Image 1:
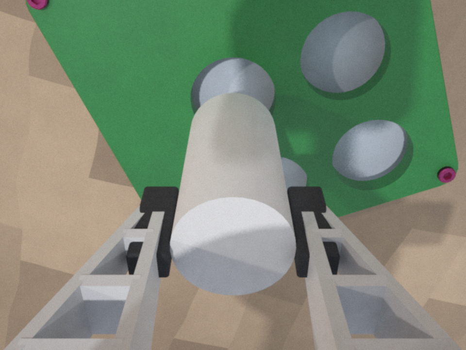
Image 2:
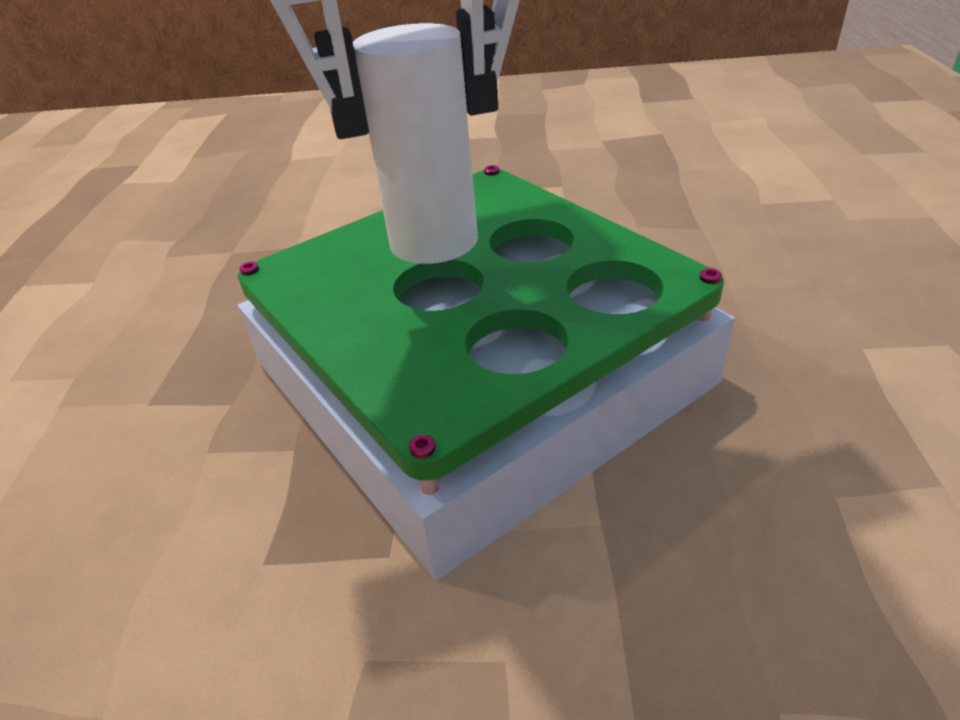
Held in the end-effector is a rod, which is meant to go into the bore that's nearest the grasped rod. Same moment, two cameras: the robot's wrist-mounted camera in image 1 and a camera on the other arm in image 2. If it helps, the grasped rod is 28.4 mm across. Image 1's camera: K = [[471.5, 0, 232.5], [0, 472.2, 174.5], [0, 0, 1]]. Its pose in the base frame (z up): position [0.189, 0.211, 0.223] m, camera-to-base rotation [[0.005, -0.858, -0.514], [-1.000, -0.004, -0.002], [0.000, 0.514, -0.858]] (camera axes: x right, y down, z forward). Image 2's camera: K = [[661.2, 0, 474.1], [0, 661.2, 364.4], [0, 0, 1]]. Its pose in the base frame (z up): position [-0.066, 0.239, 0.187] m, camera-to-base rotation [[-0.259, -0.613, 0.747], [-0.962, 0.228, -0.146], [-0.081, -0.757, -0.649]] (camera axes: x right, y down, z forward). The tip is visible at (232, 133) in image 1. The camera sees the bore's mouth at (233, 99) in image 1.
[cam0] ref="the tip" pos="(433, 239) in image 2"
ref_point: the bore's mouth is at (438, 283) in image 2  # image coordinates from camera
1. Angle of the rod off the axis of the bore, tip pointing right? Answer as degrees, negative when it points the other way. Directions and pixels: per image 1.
0

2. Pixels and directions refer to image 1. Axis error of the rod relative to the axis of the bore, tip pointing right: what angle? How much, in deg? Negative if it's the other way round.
0

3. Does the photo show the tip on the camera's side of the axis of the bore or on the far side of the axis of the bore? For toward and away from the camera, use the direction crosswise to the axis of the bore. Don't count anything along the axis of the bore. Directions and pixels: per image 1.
Far side

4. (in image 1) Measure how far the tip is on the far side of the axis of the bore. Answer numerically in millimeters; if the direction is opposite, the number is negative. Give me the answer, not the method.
4
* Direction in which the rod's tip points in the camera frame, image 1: [0.00, -0.51, 0.86]
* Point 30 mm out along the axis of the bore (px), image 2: (427, 203)
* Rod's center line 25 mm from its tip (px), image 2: (423, 165)
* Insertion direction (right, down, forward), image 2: [0.08, 0.76, 0.65]
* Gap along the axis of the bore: 19 mm
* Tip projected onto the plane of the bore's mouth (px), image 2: (440, 289)
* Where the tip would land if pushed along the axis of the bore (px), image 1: (232, 110)
